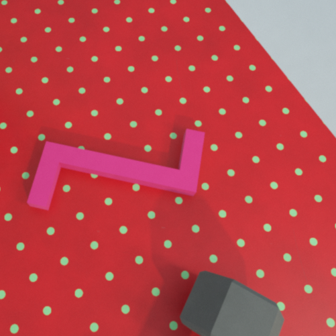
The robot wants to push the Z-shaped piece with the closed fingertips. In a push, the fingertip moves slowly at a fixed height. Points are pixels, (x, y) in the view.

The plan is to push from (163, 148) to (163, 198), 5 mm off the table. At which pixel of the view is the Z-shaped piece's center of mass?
(119, 168)

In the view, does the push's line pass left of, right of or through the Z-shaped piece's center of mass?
Right of it

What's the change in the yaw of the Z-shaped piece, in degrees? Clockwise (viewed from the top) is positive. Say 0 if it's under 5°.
20
